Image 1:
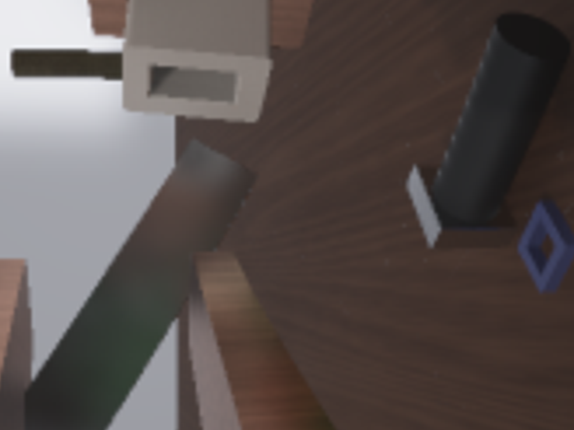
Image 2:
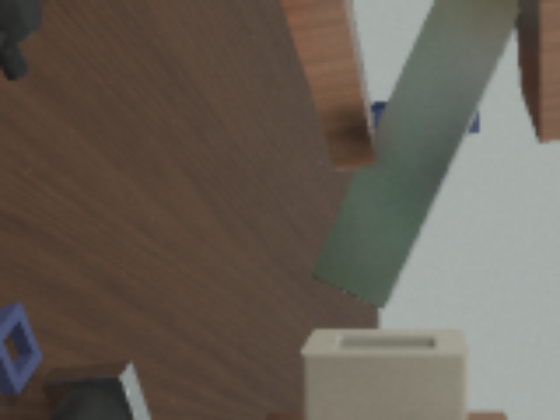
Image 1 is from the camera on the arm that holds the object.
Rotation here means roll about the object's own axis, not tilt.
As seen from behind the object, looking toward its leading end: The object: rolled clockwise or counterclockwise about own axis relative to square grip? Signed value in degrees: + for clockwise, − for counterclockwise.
7
